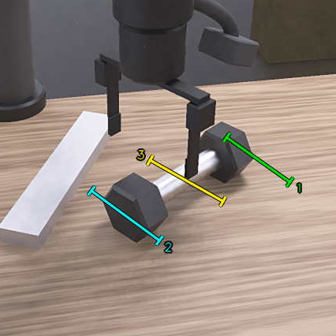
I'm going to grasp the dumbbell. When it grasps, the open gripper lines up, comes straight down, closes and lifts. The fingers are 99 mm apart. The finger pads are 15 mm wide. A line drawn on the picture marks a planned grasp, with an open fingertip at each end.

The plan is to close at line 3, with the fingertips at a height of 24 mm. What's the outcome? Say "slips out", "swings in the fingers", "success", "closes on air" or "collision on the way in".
success
